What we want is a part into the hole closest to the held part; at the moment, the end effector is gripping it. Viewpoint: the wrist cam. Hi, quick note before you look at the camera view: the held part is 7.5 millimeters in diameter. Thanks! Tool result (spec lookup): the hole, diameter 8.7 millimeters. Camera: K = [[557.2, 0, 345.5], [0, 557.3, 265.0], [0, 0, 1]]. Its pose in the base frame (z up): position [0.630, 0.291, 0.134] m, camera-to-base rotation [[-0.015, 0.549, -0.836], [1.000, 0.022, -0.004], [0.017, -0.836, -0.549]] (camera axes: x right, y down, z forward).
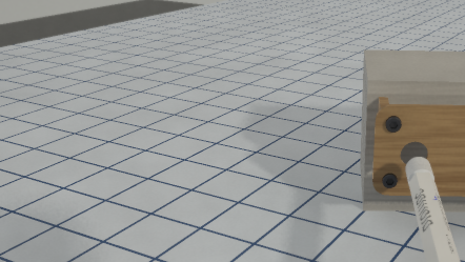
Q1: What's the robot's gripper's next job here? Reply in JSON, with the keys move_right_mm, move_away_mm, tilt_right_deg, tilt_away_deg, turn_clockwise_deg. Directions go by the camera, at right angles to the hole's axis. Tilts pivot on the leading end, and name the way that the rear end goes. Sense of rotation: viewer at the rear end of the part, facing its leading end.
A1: {"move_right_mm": 0.0, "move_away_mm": -0.5, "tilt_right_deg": 0, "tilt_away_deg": 0, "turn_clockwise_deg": 0}
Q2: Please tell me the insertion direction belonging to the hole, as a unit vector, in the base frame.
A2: [-1.00, -0.02, 0.00]
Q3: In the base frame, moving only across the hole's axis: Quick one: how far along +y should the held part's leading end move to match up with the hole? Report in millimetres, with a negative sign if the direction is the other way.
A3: 0
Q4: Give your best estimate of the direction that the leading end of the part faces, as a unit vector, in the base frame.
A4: [-1.00, -0.02, 0.00]
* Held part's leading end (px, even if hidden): (417, 167)
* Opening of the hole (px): (414, 154)
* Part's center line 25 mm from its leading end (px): (427, 205)
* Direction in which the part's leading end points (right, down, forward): [0.00, -0.55, 0.84]
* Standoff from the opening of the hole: 9 mm
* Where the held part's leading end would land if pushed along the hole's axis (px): (414, 156)
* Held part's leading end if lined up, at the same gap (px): (417, 165)
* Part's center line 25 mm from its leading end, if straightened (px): (427, 205)
